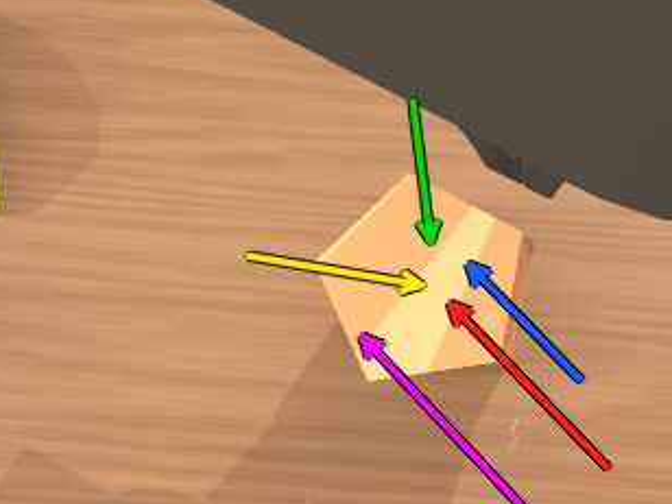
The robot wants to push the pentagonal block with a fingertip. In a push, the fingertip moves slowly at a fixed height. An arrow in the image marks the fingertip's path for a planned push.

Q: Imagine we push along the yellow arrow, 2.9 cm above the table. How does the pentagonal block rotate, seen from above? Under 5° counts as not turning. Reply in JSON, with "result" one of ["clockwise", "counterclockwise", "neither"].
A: {"result": "neither"}

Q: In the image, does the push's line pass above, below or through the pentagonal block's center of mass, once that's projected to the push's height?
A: Through it

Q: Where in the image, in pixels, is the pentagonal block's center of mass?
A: [438, 288]

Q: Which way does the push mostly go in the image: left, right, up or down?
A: right

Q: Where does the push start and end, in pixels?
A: From [249, 256] to [420, 285]
